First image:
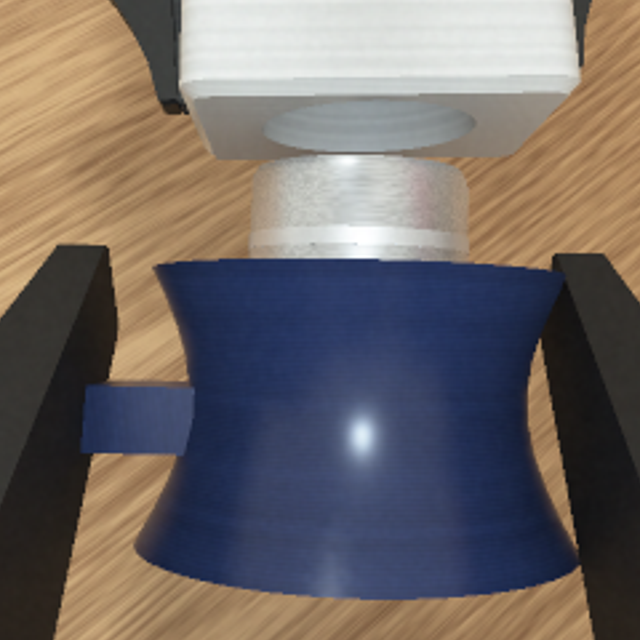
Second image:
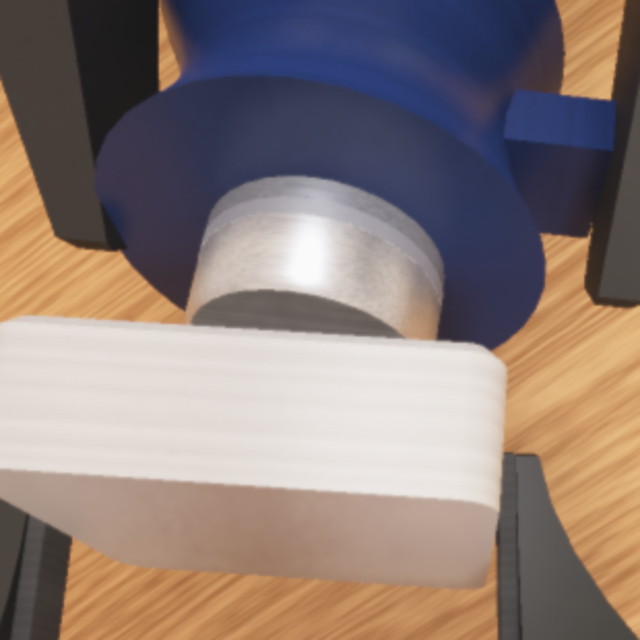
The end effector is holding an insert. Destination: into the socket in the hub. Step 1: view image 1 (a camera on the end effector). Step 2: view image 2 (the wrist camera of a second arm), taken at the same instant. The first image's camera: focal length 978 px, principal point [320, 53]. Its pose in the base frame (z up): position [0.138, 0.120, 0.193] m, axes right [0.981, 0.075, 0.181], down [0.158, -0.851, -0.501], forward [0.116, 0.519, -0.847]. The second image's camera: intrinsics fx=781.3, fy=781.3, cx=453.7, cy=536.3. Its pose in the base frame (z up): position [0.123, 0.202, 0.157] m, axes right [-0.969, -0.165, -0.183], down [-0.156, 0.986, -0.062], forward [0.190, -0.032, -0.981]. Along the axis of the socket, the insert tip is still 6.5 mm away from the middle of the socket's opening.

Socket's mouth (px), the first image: [368, 129]
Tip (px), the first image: [359, 172]
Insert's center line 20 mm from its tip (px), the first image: [357, 313]
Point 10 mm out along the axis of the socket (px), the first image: [370, 196]
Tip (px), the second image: [309, 359]
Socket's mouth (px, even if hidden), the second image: [291, 406]
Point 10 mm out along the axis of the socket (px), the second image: [301, 335]
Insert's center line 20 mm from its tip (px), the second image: [334, 229]
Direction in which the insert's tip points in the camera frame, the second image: [-0.11, 0.95, -0.30]
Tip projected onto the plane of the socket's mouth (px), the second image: [303, 407]
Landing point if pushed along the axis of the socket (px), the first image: [357, 128]

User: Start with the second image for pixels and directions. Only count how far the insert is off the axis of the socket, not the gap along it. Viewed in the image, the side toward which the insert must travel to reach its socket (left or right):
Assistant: Left

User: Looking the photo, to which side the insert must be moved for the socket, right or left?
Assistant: Left

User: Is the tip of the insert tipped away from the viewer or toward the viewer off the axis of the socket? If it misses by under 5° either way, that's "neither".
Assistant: neither

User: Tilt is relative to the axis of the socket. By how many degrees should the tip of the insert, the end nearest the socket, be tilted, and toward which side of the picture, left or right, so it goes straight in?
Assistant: 3° to the right

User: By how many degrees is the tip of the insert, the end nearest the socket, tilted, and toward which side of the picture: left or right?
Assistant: 3° to the left
